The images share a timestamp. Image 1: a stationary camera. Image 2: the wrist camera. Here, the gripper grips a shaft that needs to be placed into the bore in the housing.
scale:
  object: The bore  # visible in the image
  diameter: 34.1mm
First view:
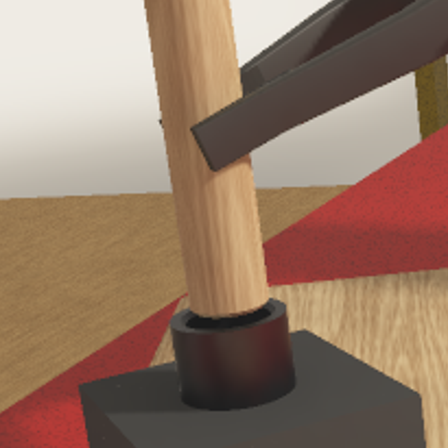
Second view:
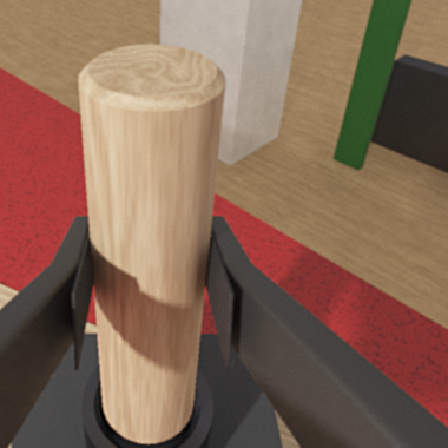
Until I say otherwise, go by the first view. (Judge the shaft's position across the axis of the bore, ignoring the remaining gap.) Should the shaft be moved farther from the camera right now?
No
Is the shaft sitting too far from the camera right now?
Yes
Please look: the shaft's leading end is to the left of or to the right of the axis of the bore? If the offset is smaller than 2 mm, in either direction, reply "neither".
neither
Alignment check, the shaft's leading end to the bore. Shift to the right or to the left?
Left
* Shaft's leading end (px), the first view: (229, 307)
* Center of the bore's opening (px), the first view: (227, 314)
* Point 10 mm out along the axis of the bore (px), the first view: (224, 290)
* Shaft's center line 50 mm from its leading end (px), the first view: (212, 183)
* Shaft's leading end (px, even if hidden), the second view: (147, 401)
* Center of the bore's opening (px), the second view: (147, 401)
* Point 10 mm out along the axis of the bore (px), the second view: (147, 385)
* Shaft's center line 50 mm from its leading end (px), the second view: (149, 305)
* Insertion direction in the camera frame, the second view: [0.00, 0.83, 0.56]
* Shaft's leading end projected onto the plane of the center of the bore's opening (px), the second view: (147, 405)
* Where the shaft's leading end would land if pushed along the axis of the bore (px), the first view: (230, 313)
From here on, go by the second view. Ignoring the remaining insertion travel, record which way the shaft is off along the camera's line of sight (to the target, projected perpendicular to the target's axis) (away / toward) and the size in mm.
Toward, 1.4 mm
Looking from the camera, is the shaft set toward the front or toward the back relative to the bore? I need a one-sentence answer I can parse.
It is set toward the front.
